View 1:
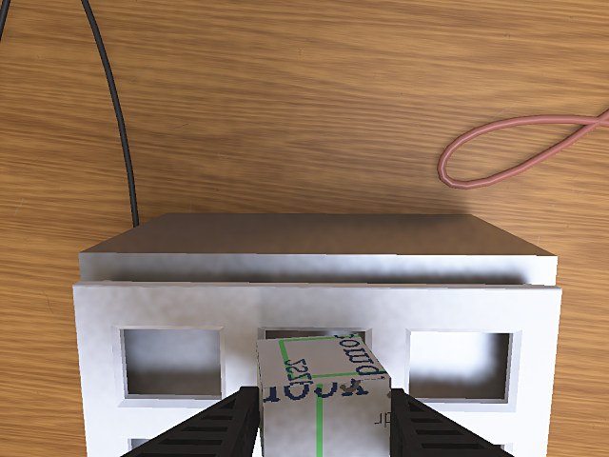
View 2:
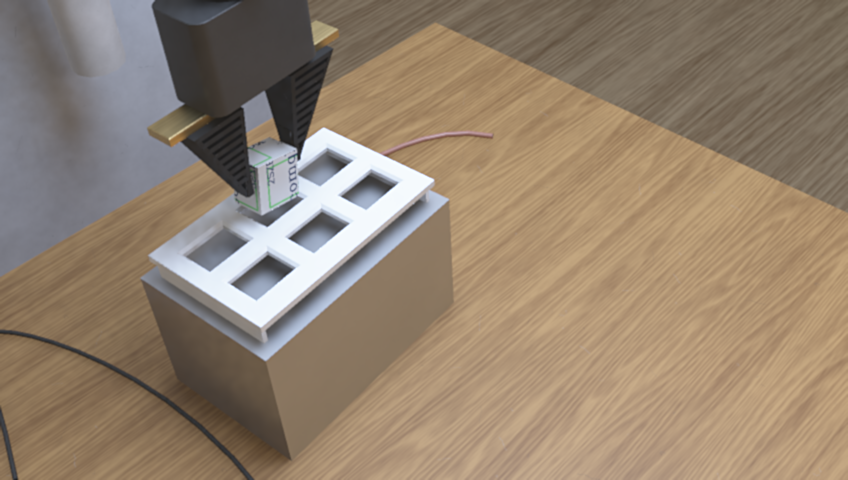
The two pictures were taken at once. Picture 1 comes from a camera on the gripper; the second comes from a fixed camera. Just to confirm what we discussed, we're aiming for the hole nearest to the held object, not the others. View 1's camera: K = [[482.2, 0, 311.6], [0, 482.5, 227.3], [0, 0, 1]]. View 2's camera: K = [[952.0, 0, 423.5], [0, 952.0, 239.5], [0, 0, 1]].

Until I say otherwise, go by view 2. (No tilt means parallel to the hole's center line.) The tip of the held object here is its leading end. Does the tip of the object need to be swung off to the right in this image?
Yes.

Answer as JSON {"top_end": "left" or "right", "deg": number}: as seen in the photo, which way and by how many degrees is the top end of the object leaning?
{"top_end": "right", "deg": 7}

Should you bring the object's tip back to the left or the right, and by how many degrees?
The right, 7°

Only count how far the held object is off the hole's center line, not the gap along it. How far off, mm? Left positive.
2.1 mm

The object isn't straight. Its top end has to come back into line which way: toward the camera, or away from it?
toward
